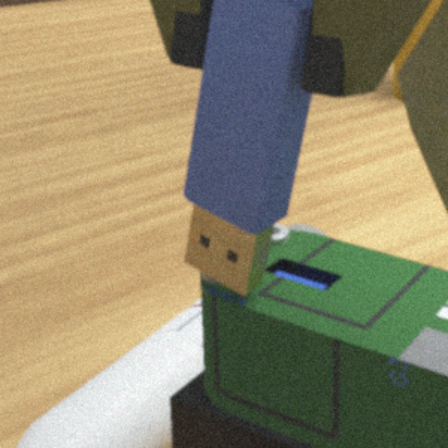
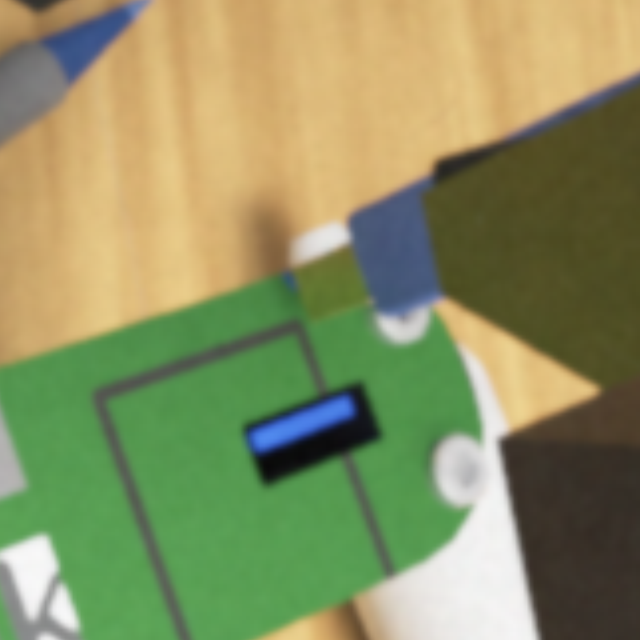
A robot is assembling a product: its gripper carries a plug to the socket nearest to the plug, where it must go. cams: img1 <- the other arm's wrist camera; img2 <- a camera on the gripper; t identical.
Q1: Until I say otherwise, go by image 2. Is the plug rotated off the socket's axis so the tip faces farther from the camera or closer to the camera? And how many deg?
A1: Farther, 12°

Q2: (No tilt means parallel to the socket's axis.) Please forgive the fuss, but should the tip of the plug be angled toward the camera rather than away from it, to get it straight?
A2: Yes

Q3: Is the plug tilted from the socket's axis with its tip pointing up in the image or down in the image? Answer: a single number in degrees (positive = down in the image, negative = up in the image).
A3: -1

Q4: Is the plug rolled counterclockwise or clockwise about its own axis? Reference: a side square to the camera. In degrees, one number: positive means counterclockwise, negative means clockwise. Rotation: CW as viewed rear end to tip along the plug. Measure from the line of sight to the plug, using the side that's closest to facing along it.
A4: -3

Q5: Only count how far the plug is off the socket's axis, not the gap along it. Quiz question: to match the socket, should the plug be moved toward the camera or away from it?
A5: Toward it

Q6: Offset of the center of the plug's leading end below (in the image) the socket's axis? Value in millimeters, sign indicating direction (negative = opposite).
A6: -10.0

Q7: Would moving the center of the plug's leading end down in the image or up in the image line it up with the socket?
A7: Down
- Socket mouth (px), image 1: (303, 273)
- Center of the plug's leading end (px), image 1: (223, 273)
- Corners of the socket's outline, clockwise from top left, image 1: (262, 270), (281, 257), (343, 276), (326, 290)
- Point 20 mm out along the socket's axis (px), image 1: (302, 159)
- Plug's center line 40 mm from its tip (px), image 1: (266, 36)
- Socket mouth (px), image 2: (313, 432)
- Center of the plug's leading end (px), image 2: (366, 272)
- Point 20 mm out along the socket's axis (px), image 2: (493, 377)
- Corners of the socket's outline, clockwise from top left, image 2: (239, 425), (362, 378), (385, 439), (262, 489)
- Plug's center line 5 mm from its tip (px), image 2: (396, 259)
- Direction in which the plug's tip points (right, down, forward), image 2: [-0.29, 0.17, 0.94]
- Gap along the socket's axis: 3.0 mm
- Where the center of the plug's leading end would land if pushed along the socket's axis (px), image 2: (342, 282)
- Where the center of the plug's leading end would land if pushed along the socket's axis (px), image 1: (223, 290)
